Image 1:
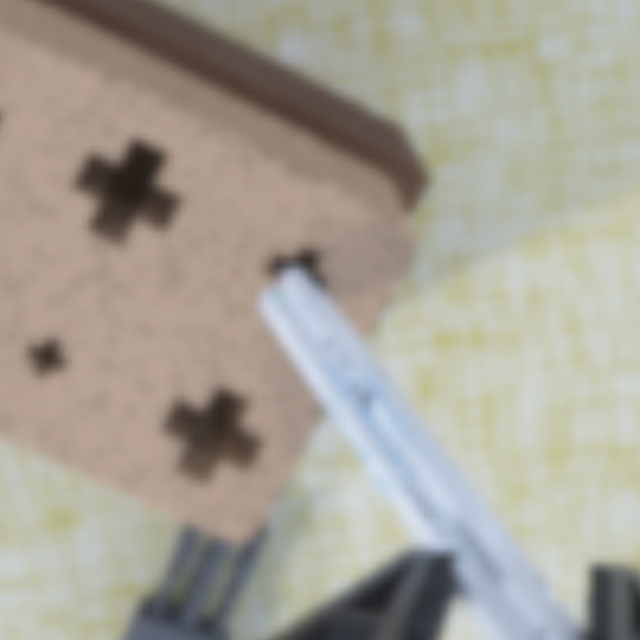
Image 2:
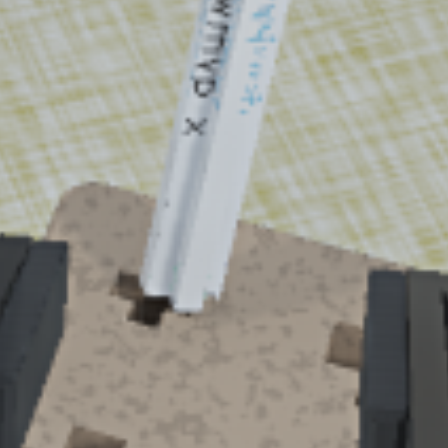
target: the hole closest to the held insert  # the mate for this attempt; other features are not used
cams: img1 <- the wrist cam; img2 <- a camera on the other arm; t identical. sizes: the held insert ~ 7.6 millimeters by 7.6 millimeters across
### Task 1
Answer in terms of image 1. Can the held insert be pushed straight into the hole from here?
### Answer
Not yet. Tilt the held insert's back end 16.2° left and 11.2° toward the top of the picture, pivoting on its leading end. Turn it 26.5° clockwise, as seen from its back end. Move the held insert 1.4 mm right and 2.1 mm toward the top of the picture. Then push it straight in.

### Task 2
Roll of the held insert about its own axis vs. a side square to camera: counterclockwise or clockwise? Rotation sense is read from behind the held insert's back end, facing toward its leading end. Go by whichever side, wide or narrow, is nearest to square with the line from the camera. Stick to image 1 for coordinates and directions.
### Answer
clockwise
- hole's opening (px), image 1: x=297, y=276
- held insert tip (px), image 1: x=287, y=295
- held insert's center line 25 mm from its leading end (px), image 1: x=353, y=385
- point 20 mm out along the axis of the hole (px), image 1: x=301, y=319
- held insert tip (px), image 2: x=178, y=292
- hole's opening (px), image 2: x=154, y=292
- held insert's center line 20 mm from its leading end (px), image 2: x=218, y=117
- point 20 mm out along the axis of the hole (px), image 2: x=168, y=159
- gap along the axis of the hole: 1.2 mm
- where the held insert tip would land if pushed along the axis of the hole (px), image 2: x=177, y=300
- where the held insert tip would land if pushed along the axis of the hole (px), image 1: x=287, y=292

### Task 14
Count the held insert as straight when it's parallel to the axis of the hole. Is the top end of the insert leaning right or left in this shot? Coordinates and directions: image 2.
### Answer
Right.
